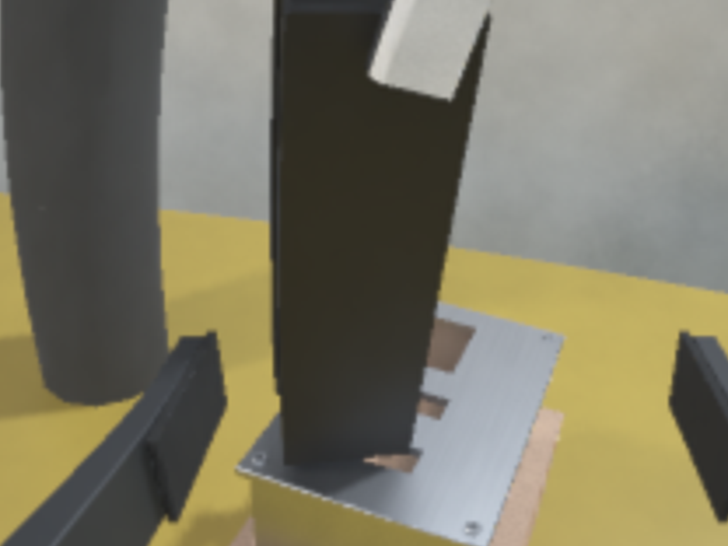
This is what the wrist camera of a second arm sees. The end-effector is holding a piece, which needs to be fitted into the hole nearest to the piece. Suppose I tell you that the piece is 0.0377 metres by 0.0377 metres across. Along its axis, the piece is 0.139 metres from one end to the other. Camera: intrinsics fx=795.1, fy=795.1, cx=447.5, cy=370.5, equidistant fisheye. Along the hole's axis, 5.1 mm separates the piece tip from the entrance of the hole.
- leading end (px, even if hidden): [338, 412]
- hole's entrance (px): [375, 418]
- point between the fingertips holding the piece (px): [368, 48]
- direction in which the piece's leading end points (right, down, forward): [-0.14, 0.66, 0.74]
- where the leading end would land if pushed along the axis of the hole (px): [338, 425]
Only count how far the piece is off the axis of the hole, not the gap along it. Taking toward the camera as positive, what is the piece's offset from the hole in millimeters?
4.3 mm
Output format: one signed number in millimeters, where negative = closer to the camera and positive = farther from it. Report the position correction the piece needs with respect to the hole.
4.3
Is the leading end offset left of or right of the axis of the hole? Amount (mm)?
11.6 mm left
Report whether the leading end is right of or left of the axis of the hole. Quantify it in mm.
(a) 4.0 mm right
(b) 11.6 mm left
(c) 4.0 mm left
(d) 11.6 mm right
b
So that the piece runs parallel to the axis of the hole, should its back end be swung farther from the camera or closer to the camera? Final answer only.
farther
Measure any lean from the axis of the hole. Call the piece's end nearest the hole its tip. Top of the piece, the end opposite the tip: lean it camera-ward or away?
Away
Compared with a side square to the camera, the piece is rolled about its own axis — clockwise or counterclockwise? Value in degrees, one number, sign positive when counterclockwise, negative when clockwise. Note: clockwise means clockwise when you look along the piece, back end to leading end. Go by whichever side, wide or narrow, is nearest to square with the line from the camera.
10.7
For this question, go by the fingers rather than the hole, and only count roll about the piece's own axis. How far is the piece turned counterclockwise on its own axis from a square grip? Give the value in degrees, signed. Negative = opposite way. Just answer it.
-7.6
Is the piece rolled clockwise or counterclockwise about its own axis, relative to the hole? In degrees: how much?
32.1 degrees counterclockwise
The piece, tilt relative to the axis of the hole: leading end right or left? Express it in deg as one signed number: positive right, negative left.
-1.4
